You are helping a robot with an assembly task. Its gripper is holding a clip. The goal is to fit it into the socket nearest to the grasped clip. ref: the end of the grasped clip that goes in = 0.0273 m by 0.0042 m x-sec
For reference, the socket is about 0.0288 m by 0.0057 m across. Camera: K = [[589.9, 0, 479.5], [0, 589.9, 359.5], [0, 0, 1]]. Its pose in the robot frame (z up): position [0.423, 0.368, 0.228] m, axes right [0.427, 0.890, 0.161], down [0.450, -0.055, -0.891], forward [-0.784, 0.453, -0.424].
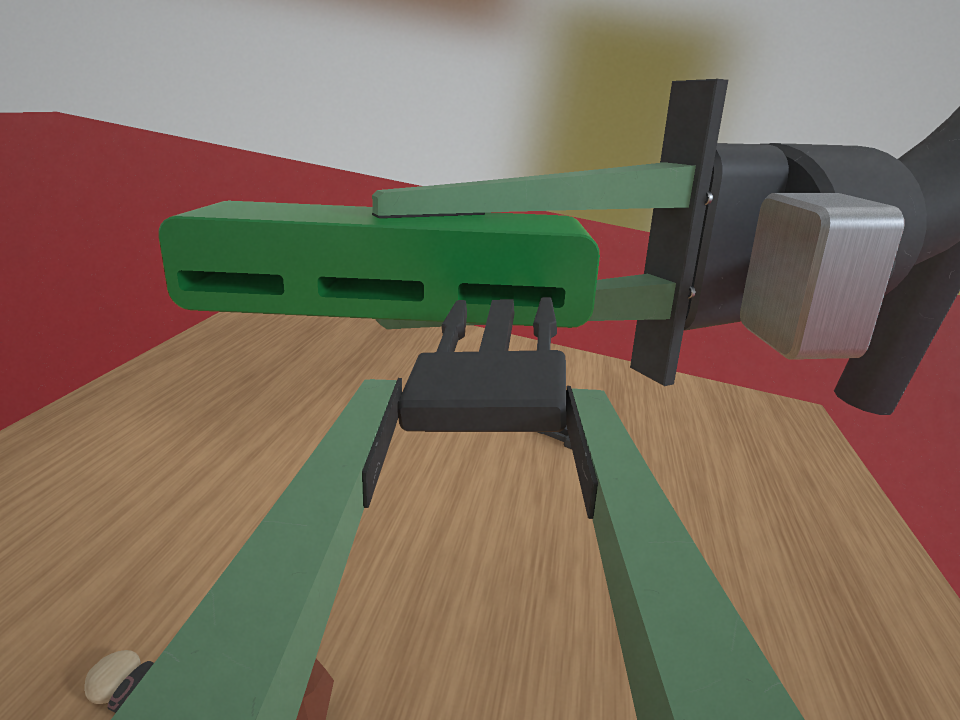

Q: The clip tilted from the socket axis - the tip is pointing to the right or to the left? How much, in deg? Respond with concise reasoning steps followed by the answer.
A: Tip at (503, 306)
50 mm back along its center line: (479, 418)
If it were straight, that would be at (506, 388)
The difference has a component of 29.3 px to the left
At about 5.56 px/mm, that's 29.3 / 5.56 = 5.3 mm
Its back end leans asin(5.3 / 50) = 6° that way, so its tip points to the right
Final answer: 6 degrees right

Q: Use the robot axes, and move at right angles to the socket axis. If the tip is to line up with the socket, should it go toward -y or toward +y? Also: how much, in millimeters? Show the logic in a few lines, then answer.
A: Move to the right ≈ 2.3 mm, along [0.44, 0.87, 0.24]
Move further from the camera ≈ -0.2 mm, along [0.16, 0.19, -0.97]
y: 2.3 × 0.87 + -0.2 × 0.19 = 2.0 mm
Final answer: 2.0 mm +y

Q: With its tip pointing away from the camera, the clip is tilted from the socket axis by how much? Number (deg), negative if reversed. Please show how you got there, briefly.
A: Tip at (503, 306)
50 mm back along its center line: (479, 418)
If it were straight, that would be at (506, 388)
The difference has a component of 30.2 px further from the camera
At about 5.01 px/mm, that's 30.2 / 5.01 = 6.0 mm
Its back end leans asin(6.0 / 50) = 7° that way, so its tip points nearer to the camera
Final answer: -7

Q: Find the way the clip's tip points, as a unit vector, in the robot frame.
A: [-0.85, 0.53, 0.09]

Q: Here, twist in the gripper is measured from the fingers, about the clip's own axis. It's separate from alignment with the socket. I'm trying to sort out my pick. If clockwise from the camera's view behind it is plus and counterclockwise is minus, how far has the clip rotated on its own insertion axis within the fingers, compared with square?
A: -7°

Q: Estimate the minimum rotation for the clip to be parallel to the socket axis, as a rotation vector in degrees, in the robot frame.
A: [-4, -7, 4]

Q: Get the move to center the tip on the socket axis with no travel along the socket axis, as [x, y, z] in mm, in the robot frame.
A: [1.0, 1.9, 0.7]

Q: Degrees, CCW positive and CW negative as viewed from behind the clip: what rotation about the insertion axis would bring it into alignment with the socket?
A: -7°

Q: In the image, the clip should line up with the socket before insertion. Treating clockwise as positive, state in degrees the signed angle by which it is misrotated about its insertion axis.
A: -7°

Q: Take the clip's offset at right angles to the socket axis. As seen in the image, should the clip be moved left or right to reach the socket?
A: Right

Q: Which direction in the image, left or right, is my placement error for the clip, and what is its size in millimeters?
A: Left, 2.3 mm
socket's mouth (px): (511, 295)
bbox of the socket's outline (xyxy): [458, 283, 564, 307]
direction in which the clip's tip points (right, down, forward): [0.12, -0.49, 0.86]
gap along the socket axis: 9.0 mm
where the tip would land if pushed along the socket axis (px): (503, 296)
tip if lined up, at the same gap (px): (512, 305)
